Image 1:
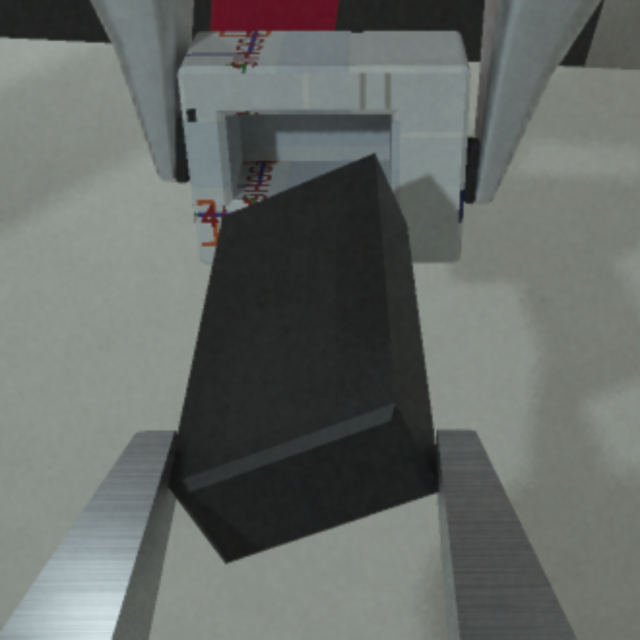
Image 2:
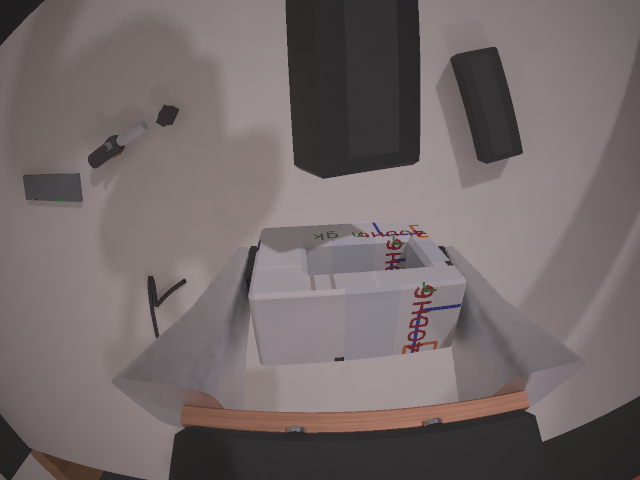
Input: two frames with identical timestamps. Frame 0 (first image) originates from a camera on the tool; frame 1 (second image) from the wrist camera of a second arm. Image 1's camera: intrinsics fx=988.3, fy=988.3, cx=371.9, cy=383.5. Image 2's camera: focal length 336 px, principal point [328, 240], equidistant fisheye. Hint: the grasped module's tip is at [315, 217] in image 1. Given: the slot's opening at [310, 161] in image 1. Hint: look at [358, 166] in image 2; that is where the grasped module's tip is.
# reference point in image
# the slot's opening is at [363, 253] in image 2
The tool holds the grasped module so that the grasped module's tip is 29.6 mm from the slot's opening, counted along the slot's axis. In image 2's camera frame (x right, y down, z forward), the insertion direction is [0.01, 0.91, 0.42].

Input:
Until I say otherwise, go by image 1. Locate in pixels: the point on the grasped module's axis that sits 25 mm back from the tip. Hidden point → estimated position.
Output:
[313, 276]

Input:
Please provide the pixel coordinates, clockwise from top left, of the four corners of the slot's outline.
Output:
[224, 117], [392, 117], [391, 202], [232, 202]

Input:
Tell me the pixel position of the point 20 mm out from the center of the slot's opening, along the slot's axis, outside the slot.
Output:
[305, 197]

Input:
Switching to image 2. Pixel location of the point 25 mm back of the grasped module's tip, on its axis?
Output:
[356, 84]

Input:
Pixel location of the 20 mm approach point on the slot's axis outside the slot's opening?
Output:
[365, 196]

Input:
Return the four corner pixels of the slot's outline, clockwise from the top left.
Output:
[305, 243], [407, 237], [428, 264], [308, 272]

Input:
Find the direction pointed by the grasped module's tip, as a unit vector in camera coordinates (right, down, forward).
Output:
[0.04, 0.91, 0.42]

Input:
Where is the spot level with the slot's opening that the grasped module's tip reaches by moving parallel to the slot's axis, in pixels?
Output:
[356, 253]

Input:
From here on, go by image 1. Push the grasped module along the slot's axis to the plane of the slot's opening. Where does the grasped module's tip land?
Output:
[320, 160]

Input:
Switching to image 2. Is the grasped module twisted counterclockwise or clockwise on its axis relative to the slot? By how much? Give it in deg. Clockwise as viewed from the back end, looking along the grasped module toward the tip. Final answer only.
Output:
23 degrees counterclockwise

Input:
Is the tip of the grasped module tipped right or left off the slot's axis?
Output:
right

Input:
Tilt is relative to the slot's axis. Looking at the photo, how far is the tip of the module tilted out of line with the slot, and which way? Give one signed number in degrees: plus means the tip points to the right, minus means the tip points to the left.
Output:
2°

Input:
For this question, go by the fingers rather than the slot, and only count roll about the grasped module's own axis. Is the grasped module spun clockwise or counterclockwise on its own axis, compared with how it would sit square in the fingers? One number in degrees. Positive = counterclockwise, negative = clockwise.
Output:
+23

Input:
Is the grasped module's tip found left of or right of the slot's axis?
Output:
left

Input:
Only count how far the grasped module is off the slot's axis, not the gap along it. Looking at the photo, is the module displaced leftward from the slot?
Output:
Yes
